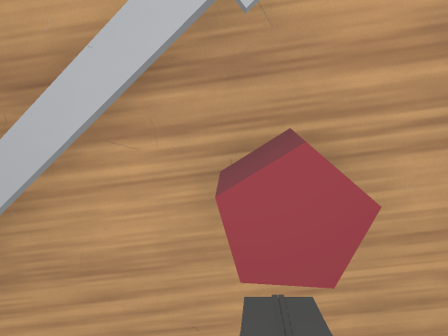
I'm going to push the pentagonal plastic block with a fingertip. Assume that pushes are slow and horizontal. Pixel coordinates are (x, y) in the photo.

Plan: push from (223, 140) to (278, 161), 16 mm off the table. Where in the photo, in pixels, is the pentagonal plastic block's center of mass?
(288, 209)

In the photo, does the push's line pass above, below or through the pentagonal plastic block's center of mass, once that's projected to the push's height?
Above it

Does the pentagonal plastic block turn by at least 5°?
Yes
